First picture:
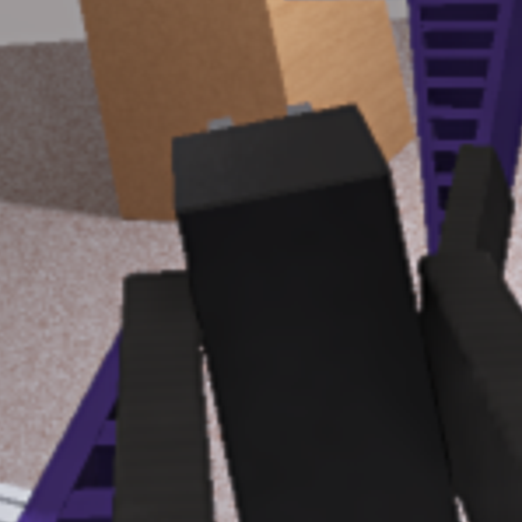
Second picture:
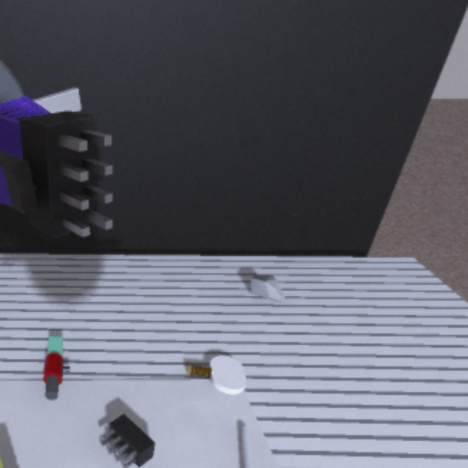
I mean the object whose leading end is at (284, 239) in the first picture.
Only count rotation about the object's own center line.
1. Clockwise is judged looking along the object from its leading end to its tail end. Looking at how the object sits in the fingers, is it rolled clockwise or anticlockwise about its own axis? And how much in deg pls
7 degrees clockwise

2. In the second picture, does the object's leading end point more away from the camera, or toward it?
toward

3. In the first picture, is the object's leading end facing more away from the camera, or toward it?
away
